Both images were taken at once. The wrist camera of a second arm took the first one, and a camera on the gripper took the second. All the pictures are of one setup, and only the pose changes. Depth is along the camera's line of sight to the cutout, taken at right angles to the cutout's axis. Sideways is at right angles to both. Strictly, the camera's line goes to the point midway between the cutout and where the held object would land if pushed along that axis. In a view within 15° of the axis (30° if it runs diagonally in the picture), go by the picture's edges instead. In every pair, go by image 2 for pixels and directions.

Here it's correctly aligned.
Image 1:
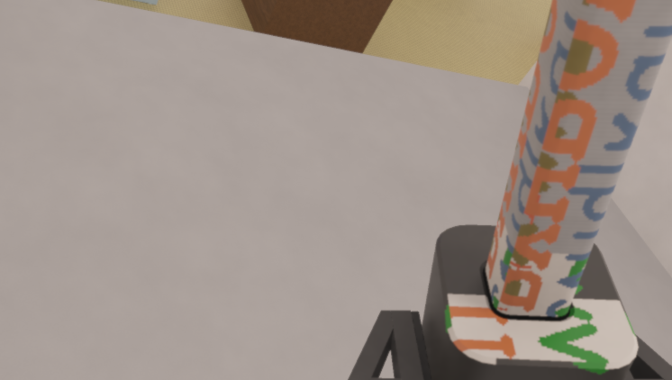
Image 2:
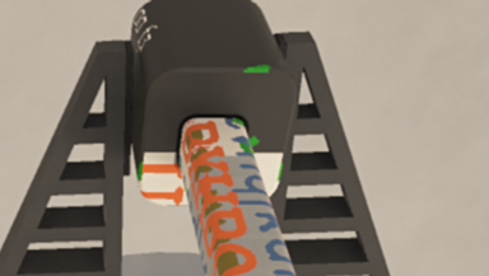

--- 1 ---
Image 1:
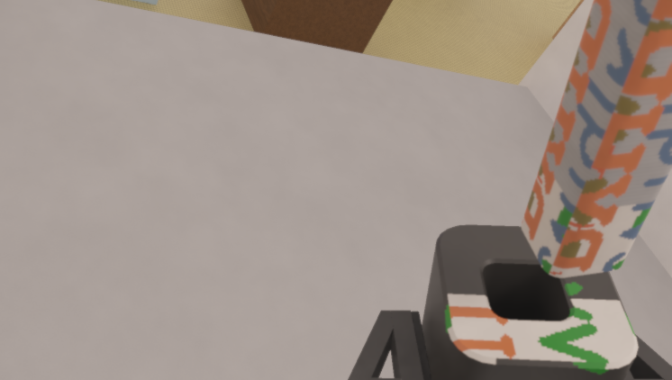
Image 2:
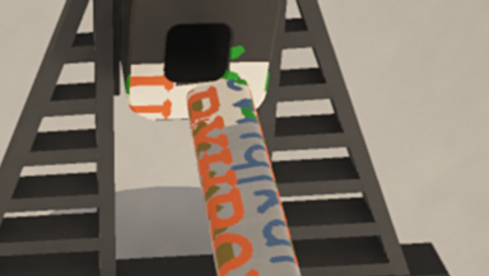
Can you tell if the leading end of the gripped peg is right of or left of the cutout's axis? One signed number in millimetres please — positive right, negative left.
0.9
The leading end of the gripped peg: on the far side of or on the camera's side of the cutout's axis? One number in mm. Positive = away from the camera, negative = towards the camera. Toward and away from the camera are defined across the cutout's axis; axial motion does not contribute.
3.6

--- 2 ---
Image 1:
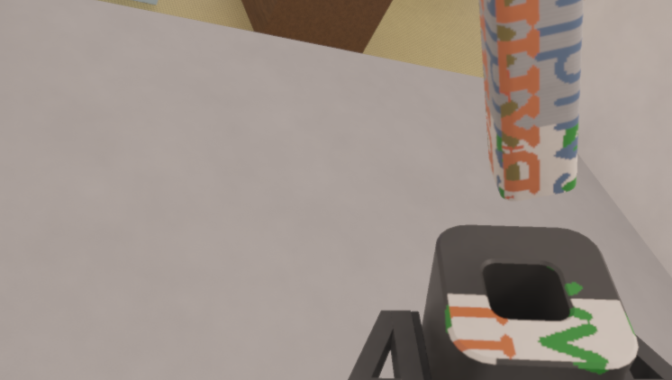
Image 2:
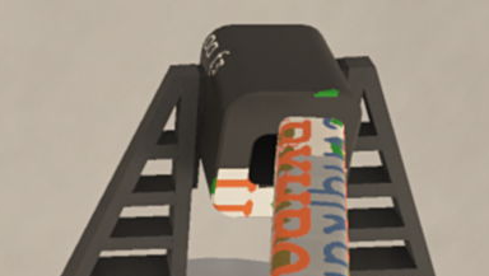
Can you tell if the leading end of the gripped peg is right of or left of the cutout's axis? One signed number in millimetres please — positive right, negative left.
4.9
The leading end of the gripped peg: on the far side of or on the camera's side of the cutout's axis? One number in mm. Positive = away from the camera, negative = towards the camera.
-8.4

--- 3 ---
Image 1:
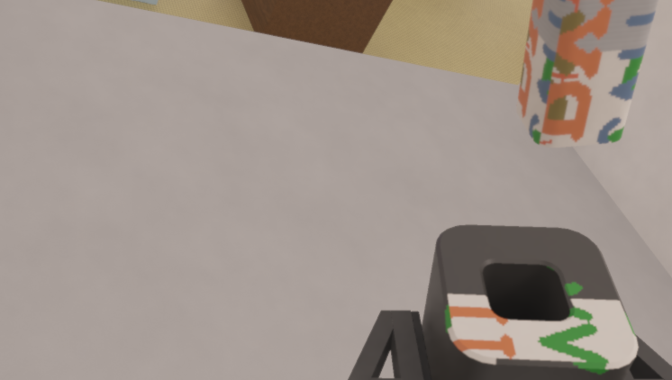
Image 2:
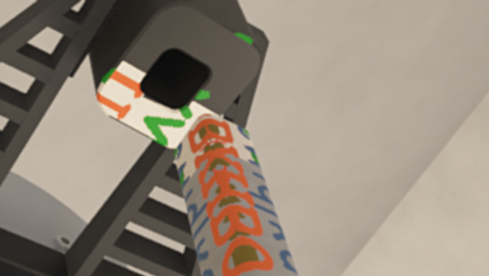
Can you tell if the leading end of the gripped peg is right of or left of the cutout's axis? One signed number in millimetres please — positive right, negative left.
2.4
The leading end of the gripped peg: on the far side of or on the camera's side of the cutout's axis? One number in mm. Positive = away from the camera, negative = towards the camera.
-1.6
